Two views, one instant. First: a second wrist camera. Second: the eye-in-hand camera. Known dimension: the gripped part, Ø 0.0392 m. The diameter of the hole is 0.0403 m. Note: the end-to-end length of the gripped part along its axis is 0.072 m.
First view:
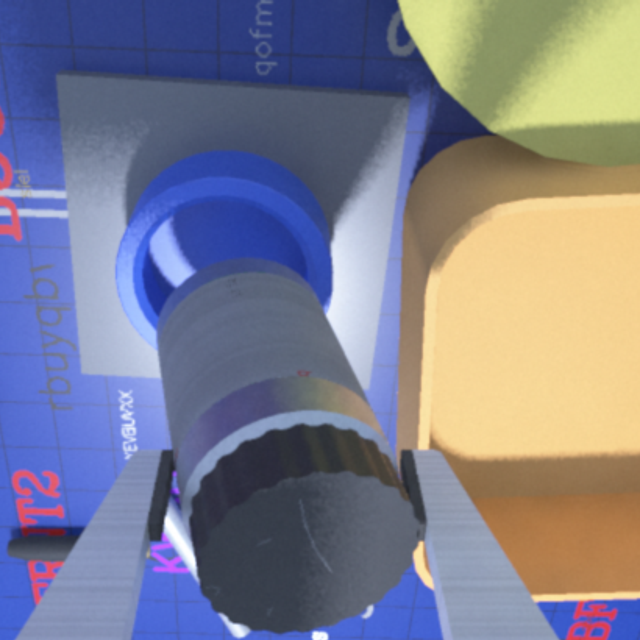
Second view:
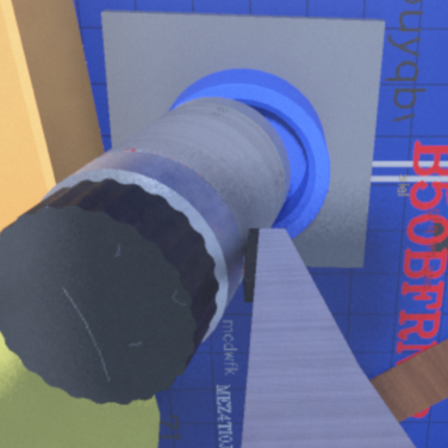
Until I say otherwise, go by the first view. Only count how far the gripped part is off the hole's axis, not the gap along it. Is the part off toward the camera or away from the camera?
away from the camera
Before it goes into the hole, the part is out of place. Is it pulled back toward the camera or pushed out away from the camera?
Pushed out
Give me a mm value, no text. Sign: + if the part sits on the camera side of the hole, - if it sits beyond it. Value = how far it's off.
-5.8
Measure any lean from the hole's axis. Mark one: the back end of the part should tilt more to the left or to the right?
left
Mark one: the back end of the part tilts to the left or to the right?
right
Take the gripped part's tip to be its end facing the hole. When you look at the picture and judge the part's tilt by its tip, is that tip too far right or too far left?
The tip is too far left.
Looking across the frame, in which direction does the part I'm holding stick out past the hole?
To the right.
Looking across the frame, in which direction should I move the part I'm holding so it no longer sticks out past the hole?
To the left.
